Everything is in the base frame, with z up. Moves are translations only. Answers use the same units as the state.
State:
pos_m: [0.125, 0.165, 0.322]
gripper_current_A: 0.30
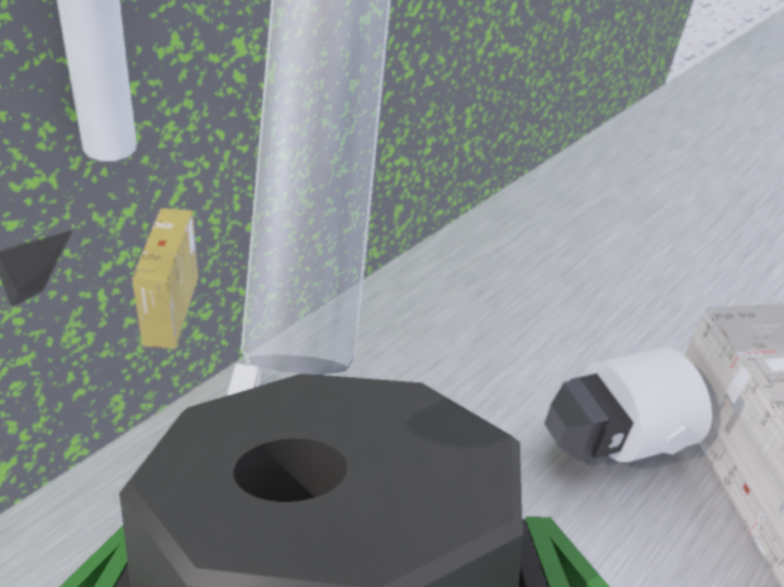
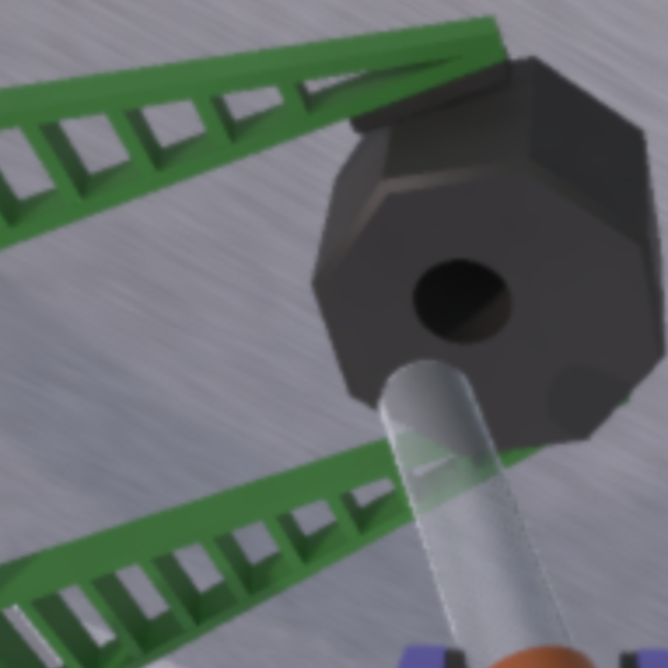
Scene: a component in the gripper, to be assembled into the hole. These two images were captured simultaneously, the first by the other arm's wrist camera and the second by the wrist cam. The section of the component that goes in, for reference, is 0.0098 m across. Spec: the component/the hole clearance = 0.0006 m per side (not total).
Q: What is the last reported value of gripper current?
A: 0.30 A
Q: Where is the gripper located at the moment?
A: [0.125, 0.165, 0.322]
